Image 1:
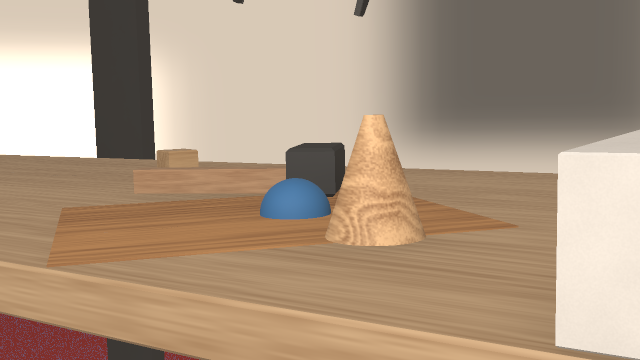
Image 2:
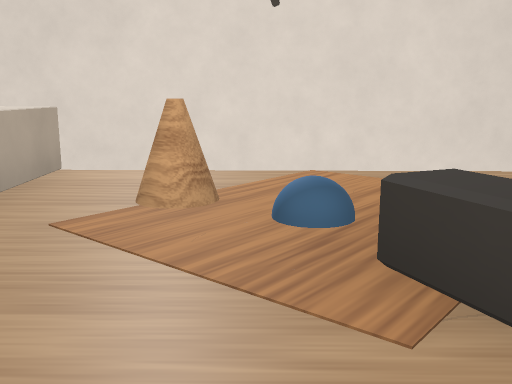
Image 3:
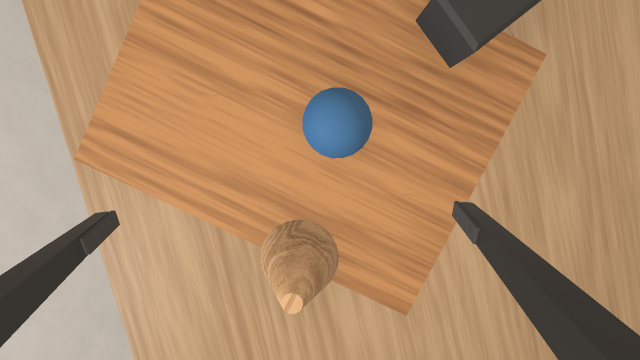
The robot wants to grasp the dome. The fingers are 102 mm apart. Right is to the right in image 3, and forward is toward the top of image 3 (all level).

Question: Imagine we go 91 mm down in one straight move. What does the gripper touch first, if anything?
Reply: Nothing
